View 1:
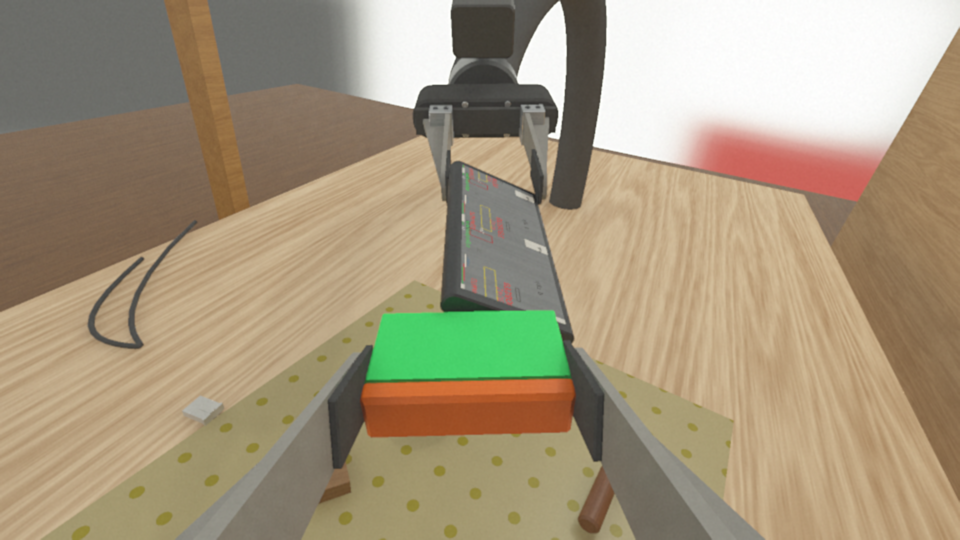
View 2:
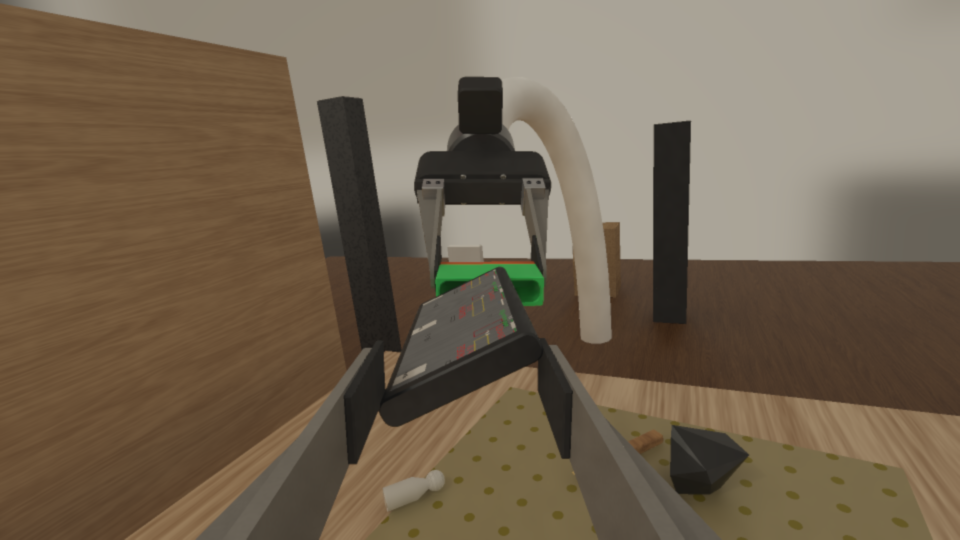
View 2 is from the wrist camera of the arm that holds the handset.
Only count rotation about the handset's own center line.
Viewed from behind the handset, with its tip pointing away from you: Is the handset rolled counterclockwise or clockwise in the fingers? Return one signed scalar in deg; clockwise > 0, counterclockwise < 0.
-26

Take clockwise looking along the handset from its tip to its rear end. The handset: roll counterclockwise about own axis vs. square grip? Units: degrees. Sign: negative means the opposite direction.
-26

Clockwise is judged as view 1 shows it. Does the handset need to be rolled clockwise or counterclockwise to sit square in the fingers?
counterclockwise
